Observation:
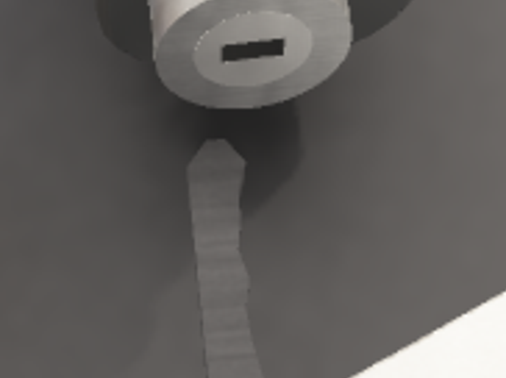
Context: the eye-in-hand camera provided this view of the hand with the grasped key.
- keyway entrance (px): [252, 50]
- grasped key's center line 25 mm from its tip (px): [238, 364]
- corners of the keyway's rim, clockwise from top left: [221, 45], [284, 37], [283, 54], [221, 62]
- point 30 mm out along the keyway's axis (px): [286, 299]
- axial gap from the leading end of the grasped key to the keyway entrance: 12 mm
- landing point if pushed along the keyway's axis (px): [204, 56]
